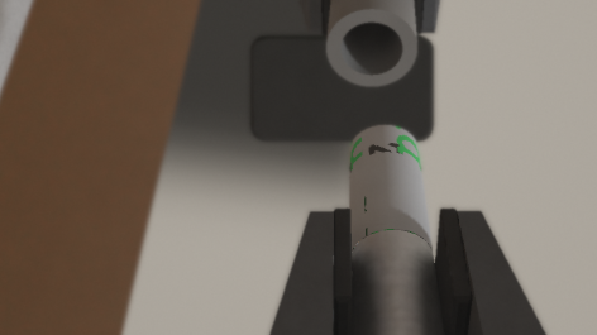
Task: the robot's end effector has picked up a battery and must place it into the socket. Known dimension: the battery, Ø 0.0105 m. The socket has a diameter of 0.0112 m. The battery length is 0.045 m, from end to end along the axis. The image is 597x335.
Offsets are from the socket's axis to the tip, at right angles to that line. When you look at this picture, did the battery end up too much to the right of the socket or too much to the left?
right
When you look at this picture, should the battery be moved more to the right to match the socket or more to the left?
left
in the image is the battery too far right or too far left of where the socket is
too far right
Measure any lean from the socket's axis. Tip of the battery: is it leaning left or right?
Left.
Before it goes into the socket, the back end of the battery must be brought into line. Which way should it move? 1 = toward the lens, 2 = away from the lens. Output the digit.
2
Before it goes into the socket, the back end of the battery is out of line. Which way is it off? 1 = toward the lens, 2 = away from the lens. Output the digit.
1
